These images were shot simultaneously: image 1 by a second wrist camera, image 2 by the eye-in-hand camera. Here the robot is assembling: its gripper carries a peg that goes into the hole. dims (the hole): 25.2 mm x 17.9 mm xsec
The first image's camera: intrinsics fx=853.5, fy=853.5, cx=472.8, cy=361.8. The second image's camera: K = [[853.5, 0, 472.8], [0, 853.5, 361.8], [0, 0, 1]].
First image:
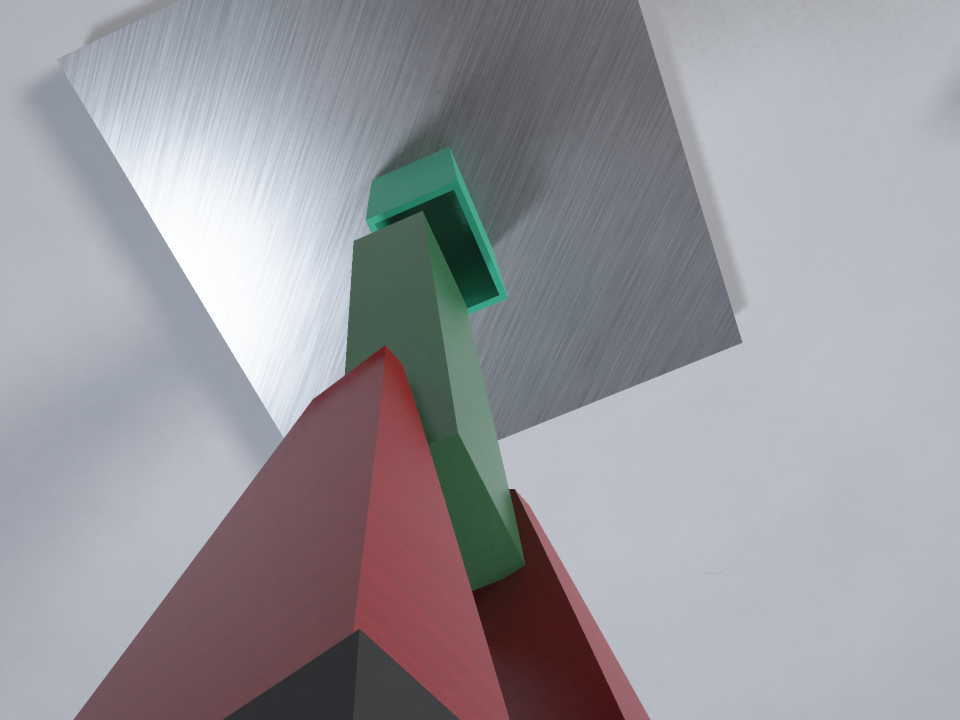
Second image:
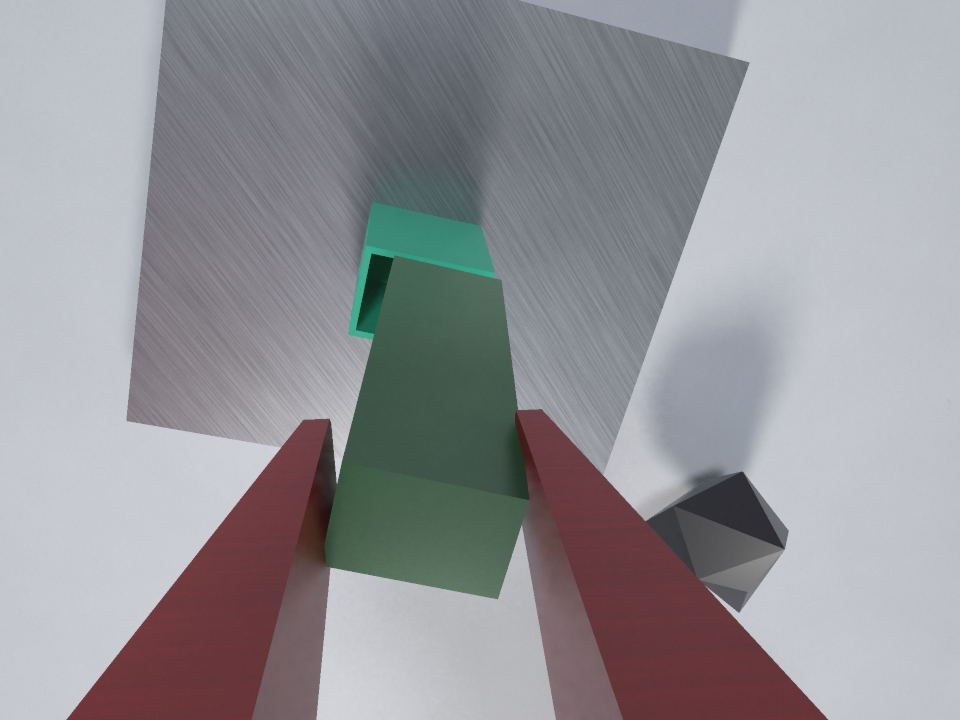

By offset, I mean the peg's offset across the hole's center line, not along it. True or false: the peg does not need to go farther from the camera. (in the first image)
False
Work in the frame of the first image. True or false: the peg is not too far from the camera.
True
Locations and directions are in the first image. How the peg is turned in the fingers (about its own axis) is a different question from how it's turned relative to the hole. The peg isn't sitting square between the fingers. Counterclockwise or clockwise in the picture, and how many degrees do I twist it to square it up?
Counterclockwise, 14°
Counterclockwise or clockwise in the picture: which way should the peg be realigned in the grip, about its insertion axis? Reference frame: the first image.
counterclockwise
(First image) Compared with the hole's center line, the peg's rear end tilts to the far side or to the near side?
far side
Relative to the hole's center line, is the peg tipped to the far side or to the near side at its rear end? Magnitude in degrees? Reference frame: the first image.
far side, 3°
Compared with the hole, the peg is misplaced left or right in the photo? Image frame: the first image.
Left
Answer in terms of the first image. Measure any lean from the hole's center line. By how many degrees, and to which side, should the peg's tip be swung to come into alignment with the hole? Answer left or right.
2 degrees, right
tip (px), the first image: (411, 274)
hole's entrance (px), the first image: (438, 260)
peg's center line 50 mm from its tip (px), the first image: (423, 398)
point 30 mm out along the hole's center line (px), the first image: (444, 311)
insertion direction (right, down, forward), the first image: [-0.07, -0.41, 0.91]
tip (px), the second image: (440, 301)
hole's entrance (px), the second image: (420, 304)
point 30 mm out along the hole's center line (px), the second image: (423, 361)
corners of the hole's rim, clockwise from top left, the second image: (371, 253), (487, 277), (467, 352), (355, 330)
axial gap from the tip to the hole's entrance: 10.2 mm
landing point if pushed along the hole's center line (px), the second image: (438, 284)
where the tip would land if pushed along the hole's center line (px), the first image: (411, 258)
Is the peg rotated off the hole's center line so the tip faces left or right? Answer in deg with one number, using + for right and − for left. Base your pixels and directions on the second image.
+4
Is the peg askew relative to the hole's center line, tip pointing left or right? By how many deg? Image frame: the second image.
right, 4°
